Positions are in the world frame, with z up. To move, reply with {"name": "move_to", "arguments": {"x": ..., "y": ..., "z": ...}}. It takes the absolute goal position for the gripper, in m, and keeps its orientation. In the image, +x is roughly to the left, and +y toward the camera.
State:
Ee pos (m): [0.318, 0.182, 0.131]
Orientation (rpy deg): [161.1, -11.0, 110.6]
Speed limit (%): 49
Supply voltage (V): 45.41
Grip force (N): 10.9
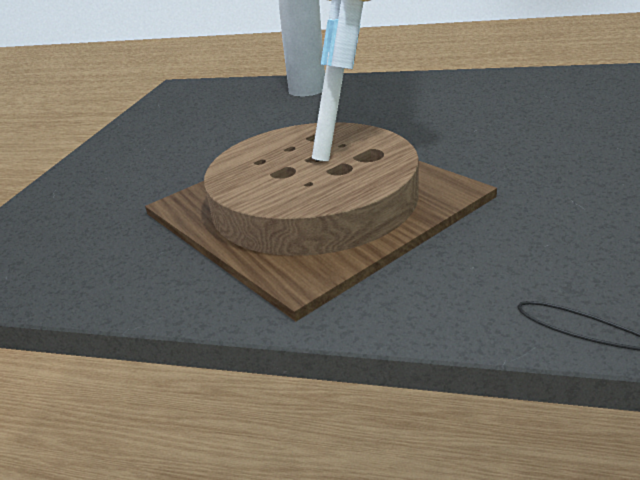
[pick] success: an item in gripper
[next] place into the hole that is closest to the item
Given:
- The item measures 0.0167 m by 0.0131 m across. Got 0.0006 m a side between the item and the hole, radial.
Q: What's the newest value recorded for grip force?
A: 10.9 N
